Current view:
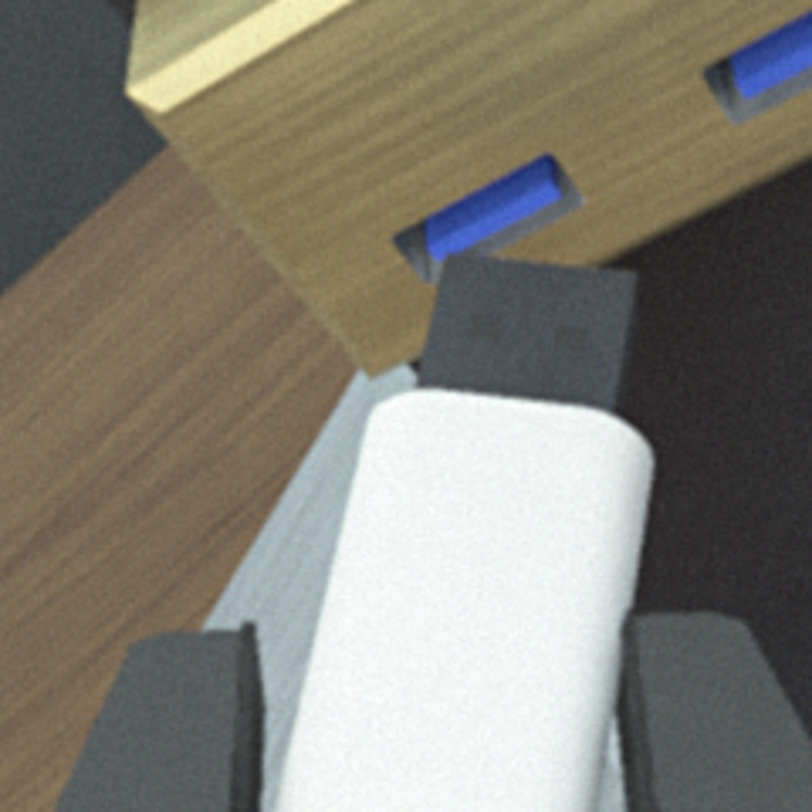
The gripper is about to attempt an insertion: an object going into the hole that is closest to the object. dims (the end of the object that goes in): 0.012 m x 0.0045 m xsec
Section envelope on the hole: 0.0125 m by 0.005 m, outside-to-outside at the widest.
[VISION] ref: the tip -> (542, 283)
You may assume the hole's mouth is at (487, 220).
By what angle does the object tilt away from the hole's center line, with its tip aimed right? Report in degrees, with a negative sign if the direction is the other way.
+13.1
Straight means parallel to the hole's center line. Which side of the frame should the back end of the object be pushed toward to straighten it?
Right
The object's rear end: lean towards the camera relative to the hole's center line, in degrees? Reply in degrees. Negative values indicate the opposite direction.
-12.1
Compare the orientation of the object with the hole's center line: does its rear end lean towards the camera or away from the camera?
away
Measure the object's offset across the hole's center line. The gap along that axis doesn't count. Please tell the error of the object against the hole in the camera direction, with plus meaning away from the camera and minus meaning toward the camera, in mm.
-2.5 mm
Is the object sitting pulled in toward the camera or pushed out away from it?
Pulled in toward the camera, 2.5 mm.
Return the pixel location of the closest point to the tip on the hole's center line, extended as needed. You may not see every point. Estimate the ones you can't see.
(494, 320)
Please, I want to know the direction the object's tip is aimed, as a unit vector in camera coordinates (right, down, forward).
[0.19, -0.85, 0.50]
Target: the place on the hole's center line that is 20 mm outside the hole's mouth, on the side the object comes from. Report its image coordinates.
(502, 418)
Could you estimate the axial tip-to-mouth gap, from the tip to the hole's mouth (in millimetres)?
10.7 mm
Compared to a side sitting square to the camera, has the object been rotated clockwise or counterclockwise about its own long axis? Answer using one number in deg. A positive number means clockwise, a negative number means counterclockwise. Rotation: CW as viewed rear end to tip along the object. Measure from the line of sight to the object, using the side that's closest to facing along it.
-7.2
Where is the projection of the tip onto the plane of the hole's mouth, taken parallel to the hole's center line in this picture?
(531, 183)
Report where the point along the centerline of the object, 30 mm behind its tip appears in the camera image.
(457, 704)
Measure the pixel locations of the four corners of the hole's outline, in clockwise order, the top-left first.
(387, 237), (550, 149), (587, 203), (427, 287)
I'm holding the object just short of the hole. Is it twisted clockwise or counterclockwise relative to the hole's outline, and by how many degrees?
Clockwise, 30.5 degrees.
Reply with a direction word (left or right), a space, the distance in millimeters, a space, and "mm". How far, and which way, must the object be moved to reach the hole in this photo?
left 3.1 mm
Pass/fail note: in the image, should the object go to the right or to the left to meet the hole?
To the left
